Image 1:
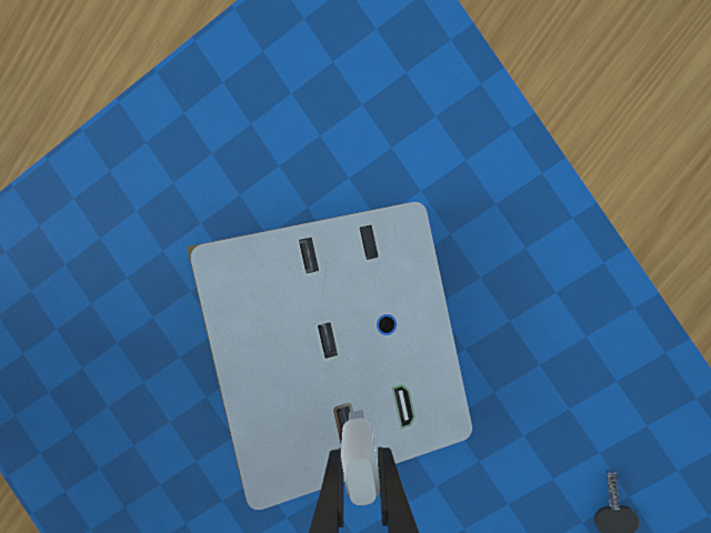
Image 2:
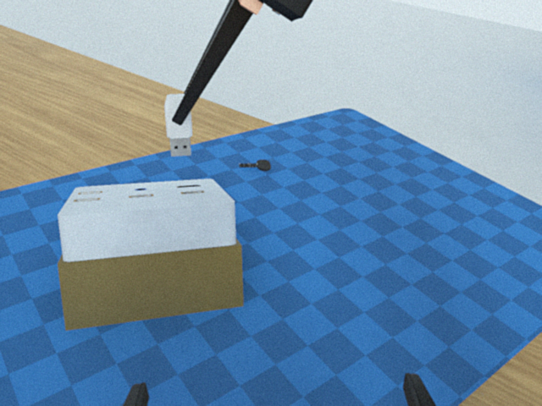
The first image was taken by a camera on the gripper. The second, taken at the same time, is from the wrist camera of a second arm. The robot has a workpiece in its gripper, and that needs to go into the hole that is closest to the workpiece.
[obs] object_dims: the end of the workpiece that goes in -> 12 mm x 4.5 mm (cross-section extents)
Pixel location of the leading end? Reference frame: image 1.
(359, 429)
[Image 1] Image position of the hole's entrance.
(346, 424)
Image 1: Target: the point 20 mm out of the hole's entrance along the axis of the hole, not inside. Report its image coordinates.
(360, 442)
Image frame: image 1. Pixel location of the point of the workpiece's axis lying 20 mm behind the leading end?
(360, 454)
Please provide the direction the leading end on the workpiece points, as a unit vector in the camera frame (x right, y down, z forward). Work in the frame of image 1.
[0.00, -0.01, 1.00]
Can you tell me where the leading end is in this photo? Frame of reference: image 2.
(181, 154)
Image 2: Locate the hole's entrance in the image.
(192, 192)
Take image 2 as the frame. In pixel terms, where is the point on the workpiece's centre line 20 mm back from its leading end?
(178, 123)
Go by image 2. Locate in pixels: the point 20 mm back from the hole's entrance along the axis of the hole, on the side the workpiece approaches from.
(190, 160)
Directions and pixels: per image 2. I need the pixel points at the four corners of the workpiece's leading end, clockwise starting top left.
(170, 154), (190, 152), (191, 155), (171, 156)
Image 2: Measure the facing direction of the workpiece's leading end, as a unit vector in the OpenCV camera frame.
[-0.02, 0.89, 0.45]
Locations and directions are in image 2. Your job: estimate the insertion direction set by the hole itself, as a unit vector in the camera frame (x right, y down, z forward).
[0.02, 0.98, 0.22]
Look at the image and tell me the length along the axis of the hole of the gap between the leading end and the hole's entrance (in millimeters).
24.1 mm
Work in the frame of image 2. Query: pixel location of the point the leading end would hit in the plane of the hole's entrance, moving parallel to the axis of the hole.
(183, 193)
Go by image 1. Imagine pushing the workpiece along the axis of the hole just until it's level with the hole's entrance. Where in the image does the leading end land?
(341, 409)
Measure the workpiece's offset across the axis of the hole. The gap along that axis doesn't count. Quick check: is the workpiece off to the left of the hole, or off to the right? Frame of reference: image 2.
It's off to the left.
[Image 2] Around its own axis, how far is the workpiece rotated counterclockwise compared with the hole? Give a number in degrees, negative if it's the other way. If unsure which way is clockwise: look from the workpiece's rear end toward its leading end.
-3
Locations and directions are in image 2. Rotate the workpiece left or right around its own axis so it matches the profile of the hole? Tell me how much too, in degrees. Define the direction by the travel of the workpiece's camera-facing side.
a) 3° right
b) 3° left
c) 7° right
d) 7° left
a
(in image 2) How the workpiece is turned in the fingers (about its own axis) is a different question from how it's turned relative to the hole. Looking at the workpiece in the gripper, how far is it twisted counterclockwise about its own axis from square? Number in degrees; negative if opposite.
+7
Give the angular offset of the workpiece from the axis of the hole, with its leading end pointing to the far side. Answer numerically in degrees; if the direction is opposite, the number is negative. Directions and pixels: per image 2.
+14
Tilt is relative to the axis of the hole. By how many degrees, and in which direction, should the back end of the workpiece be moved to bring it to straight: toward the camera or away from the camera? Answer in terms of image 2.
14°, away from the camera
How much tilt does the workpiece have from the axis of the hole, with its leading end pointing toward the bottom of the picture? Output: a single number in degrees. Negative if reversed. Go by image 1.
-1
